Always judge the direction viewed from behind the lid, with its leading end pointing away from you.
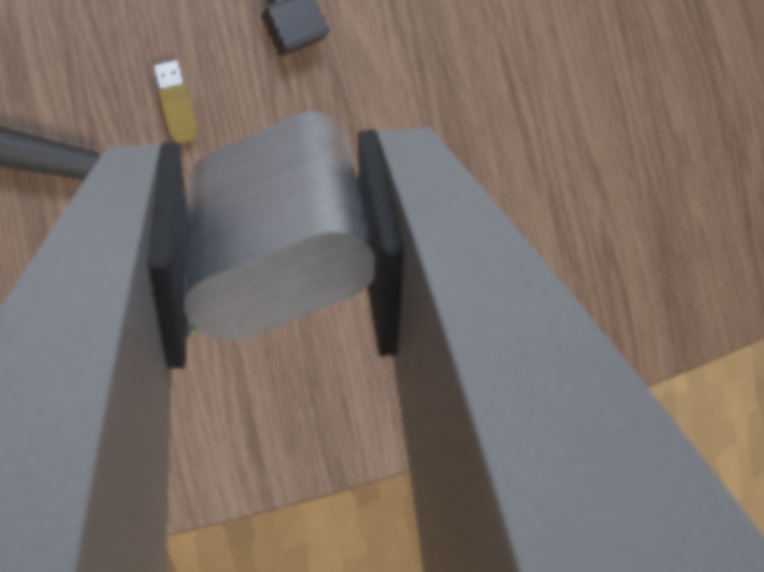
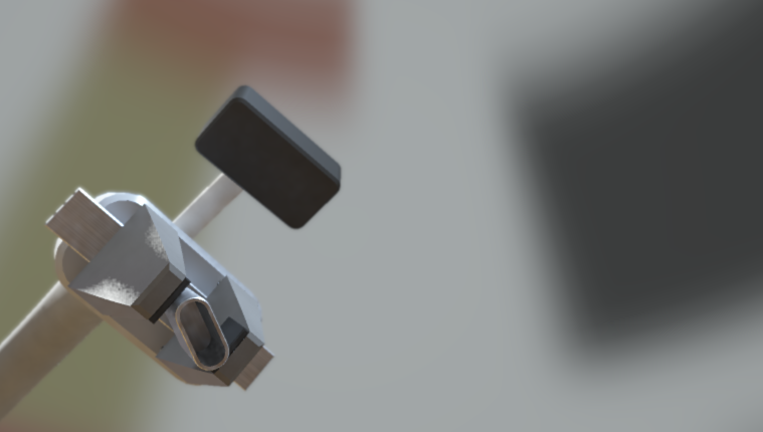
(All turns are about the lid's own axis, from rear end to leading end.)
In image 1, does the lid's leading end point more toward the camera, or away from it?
Away

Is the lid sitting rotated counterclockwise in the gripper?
Yes

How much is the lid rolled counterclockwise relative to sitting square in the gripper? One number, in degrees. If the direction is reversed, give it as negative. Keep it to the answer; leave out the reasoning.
24
